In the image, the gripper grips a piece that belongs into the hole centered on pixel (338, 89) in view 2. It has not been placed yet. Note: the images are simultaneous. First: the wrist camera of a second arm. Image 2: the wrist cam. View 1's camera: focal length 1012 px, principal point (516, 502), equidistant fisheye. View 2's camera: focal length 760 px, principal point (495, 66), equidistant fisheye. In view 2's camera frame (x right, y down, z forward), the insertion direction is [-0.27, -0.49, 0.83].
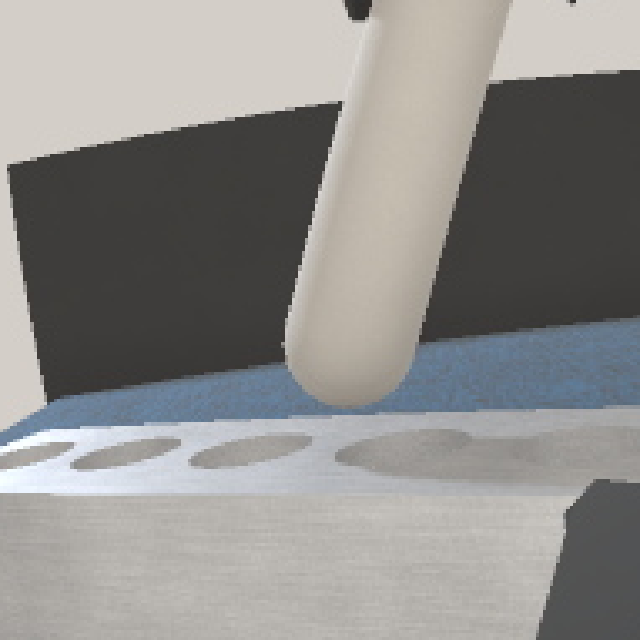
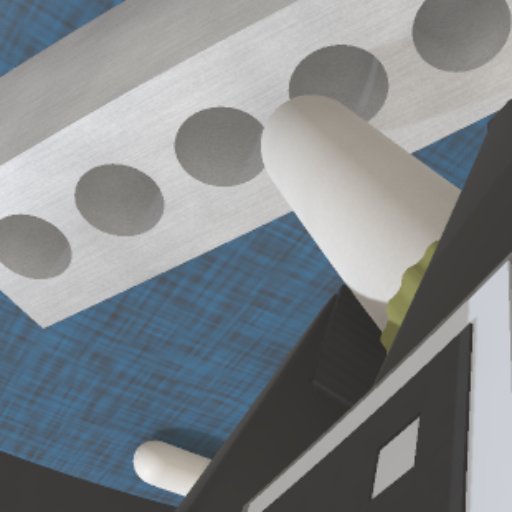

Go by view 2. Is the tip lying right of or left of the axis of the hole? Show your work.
Tip at (300, 133), hole at (338, 89)
Gap along the axis ≈ 8.6 mm
Pushed straight in, it lands at (298, 114)
Its miss has a component of 44.1 px left
Scale that way ≈ 3.97 px/mm
Offset = 44.1 / 3.97 = 11.1 mm
Answer: left

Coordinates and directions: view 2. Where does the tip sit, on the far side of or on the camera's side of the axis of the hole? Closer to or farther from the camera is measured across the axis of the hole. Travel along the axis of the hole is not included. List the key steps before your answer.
View 2: tip at (300, 133), hole at (338, 89)
View 1: tip at (334, 404), hole at (403, 446)
Let g be the gap along the axis, d the offset away from view 2's camera, and s the offset to the right in view 2
s ≈ -11.1 mm
In view 2 it looks 8.7 mm out along the axis: 0.53 g + 0.85 d + 0.05 s = 8.7
In view 1 it looks 9.5 mm out along the axis: 0.97 g - 0.15 d - 0.18 s = 9.5
Solving: g = 8.6 mm, d = 5.5 mm
Answer: far side

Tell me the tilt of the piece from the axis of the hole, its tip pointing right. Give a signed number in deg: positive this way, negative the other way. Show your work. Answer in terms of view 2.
Tip at (300, 133)
50 mm back along its center line: (368, 203)
If it were straight, that would be at (318, 282)
The difference has a component of 62.3 px right
At about 5.33 px/mm, that's 62.3 / 5.33 = 11.7 mm
Its back end leans asin(11.7 / 50) = 14° that way, so its tip points left
Answer: -14

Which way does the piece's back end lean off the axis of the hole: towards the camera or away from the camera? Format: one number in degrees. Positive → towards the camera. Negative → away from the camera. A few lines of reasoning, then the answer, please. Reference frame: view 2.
Tip at (300, 133)
50 mm back along its center line: (368, 203)
If it were straight, that would be at (318, 282)
The difference has a component of 56.5 px towards the camera
At about 3.88 px/mm, that's 56.5 / 3.88 = 14.6 mm
Its back end leans asin(14.6 / 50) = 17° that way, so its tip points away from the camera
Answer: 17

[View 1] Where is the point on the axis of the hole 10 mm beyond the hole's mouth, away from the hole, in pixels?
(395, 392)

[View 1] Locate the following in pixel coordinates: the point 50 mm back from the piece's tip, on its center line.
(403, 137)

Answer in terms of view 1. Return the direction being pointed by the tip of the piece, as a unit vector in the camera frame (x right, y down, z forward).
[-0.26, 0.94, 0.23]

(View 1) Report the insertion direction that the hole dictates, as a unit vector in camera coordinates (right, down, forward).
[0.11, 0.95, 0.30]

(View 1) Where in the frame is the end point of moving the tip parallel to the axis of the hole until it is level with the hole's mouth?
(341, 449)

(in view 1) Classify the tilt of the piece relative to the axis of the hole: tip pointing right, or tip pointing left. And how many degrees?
left, 22°

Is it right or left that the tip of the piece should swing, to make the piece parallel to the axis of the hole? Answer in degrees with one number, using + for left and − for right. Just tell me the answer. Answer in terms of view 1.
-22

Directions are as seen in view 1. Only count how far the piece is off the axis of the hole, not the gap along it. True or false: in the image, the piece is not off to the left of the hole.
False

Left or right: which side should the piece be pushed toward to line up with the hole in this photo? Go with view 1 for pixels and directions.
right
